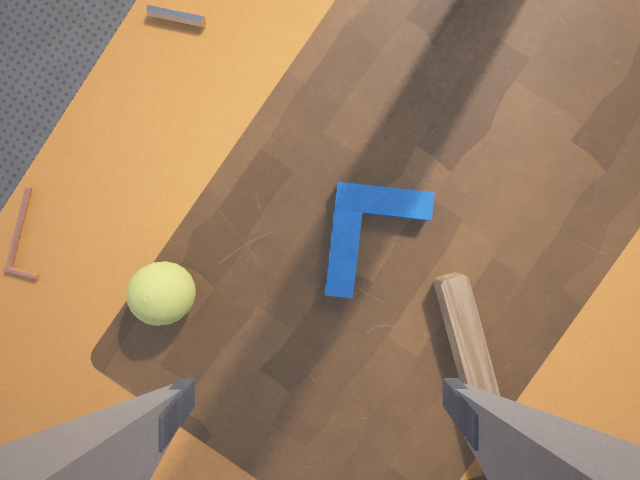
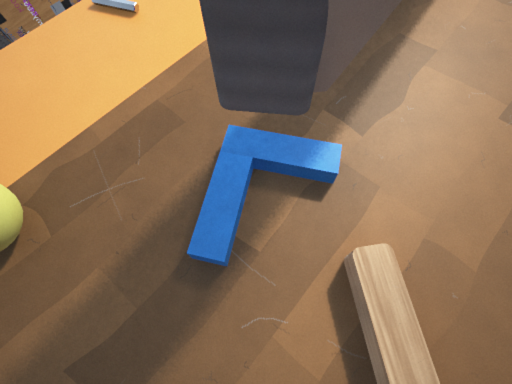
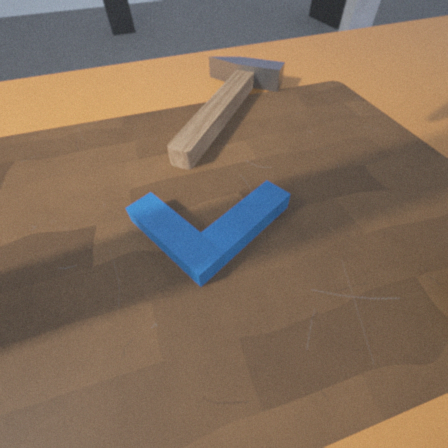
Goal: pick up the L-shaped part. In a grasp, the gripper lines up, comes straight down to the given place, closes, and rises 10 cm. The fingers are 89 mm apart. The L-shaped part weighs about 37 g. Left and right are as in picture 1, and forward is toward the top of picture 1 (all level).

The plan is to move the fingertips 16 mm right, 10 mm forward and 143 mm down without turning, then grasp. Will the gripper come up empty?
No.
